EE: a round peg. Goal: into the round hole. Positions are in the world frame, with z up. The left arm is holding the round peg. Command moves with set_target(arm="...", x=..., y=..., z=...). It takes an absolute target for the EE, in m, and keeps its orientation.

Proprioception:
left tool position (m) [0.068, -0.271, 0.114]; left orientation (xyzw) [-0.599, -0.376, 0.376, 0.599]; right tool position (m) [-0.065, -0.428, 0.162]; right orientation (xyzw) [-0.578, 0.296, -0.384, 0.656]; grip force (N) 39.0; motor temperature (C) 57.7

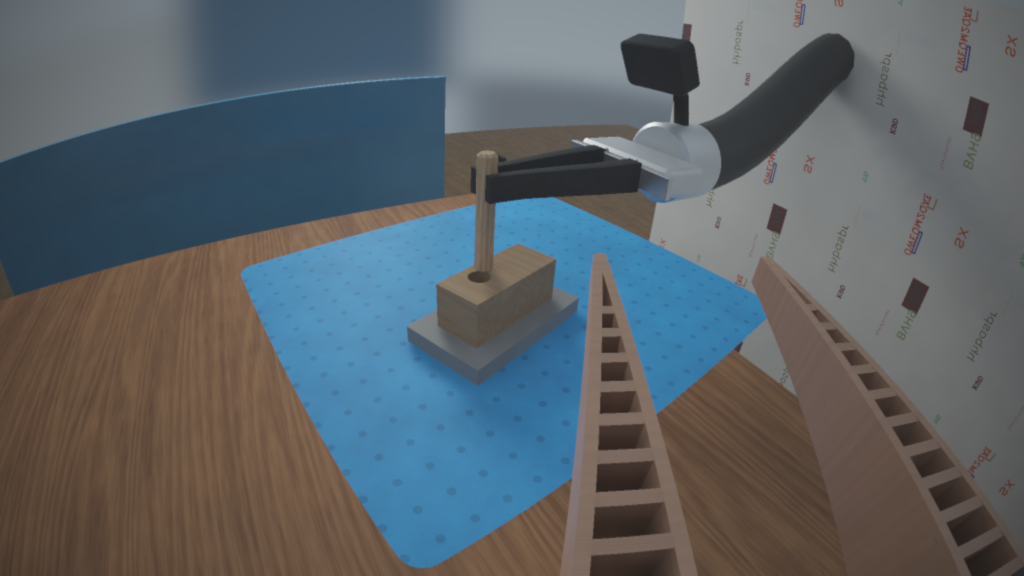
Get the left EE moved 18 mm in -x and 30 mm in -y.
set_target(arm="left", x=0.050, y=-0.301, z=0.114)
